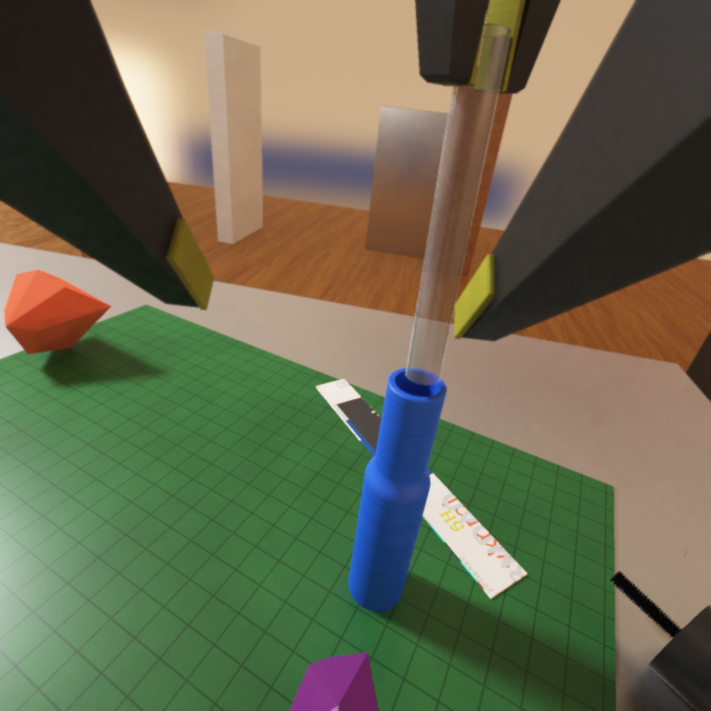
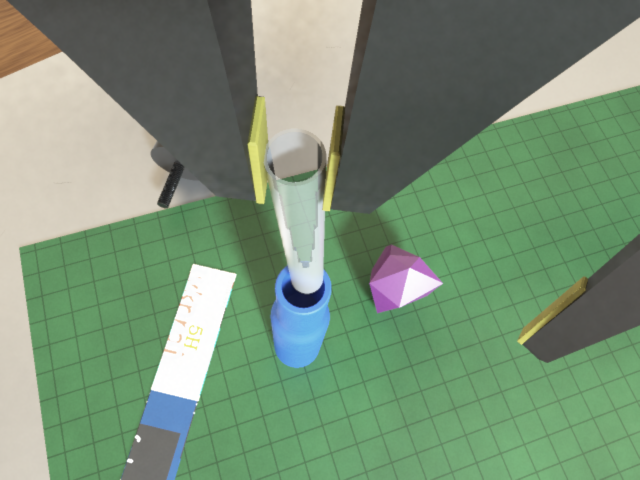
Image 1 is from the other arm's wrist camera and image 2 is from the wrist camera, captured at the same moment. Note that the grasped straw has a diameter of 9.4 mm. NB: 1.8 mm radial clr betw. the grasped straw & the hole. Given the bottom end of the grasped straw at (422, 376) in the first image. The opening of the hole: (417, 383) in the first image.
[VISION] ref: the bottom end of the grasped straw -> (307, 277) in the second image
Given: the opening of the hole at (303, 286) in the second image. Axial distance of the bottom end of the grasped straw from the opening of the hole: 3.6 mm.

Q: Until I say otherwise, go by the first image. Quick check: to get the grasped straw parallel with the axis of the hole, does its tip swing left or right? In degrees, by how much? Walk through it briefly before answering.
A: Tip at (422, 376)
50 mm back along its center line: (458, 180)
If it were straight, that would be at (463, 183)
The difference has a component of 5.5 px left
At about 4.64 px/mm, that's 5.5 / 4.64 = 1.2 mm
Its top leans asin(1.2 / 50) = 1° that way, so its tip points right
Final answer: Left, 1 degree
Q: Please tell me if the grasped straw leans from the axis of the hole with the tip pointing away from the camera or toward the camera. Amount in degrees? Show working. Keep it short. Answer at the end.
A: If it were straight, the grasped straw would be seen about 58° from end-on
It's seen about 63° from end-on
Its top leans 63 - 58 = 5° away from the camera, so its tip points toward the camera
Final answer: Toward, 5 degrees
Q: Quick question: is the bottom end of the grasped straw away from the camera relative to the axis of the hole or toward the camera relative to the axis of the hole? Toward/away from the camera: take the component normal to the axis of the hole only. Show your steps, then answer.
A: The first image: tip at (422, 376), hole at (417, 383)
The second image: tip at (307, 277), hole at (303, 286)
Let g be the gap along the axis, d the offset away from the first image's camera, and s the offset to the right in the first image
s ≈ 1.0 mm
In the first image it looks 2.0 mm out along the axis: 0.84 g + 0.54 d = 2.0
In the second image it looks 0.8 mm across the axis (right is positive): -0.79 d - 0.61 s = 0.8
Solving: g = 3.5 mm, d = -1.8 mm
Final answer: Toward
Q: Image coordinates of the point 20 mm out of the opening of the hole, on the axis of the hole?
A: (430, 319)
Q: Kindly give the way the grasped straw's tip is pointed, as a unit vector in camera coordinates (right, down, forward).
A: [-0.09, 0.90, 0.43]
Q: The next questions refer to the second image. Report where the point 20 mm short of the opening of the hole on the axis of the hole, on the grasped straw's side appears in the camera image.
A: (305, 265)
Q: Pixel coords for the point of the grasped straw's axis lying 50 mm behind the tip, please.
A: (301, 219)
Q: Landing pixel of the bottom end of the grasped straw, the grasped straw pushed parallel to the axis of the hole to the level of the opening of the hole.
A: (306, 281)
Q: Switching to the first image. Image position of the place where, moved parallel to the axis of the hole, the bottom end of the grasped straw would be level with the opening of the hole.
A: (420, 387)
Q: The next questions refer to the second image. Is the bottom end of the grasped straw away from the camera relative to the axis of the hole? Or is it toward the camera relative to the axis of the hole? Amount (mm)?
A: Away, 1.9 mm
